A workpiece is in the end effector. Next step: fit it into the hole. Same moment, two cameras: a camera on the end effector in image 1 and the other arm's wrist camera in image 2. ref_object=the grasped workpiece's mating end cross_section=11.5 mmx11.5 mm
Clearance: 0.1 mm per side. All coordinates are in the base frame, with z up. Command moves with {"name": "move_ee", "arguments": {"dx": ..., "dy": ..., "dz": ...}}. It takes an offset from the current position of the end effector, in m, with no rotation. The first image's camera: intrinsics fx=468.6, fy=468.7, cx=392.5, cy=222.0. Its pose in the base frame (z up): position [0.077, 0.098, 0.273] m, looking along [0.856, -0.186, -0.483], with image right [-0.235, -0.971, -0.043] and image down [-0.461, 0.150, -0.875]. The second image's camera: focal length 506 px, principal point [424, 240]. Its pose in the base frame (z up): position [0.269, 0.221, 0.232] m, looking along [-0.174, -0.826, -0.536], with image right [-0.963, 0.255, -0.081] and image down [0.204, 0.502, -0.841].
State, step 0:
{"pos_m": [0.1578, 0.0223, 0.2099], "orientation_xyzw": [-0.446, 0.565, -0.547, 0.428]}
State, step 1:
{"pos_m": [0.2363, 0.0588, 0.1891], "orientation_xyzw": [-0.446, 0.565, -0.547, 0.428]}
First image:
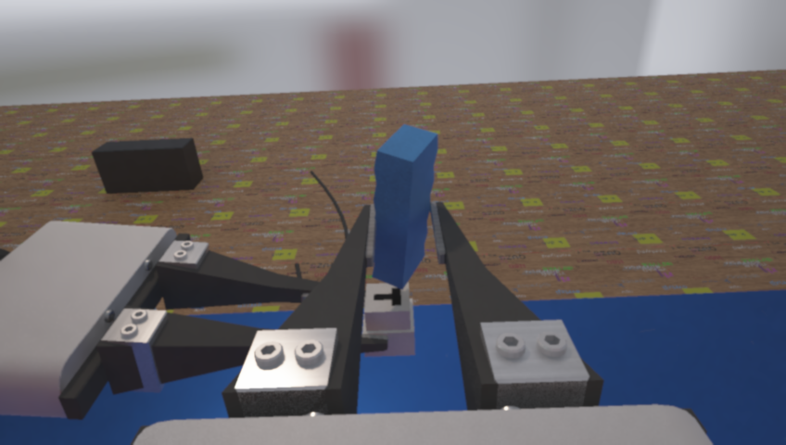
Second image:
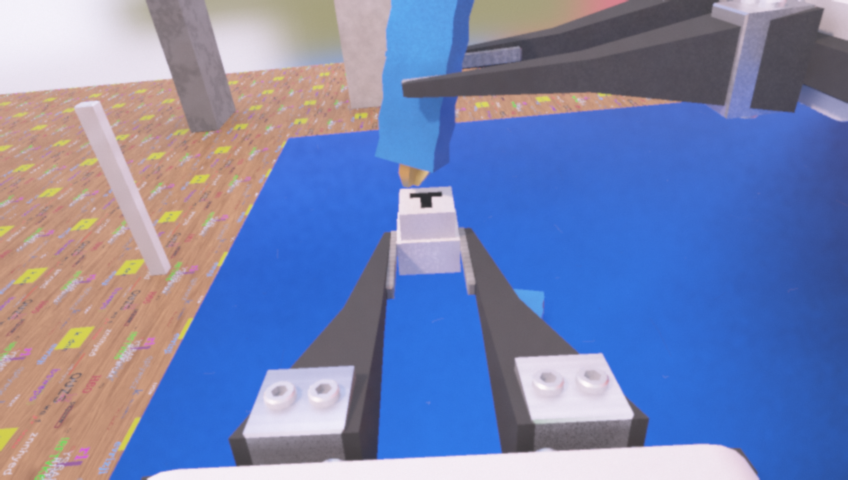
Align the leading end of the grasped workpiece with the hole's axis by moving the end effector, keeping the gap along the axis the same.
{"name": "move_ee", "arguments": {"dx": -0.0044, "dy": 0.0059, "dz": -0.0002}}
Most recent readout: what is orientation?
[-0.446, 0.565, -0.547, 0.428]
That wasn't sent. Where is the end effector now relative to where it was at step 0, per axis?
[0.0785, 0.0365, -0.0208]
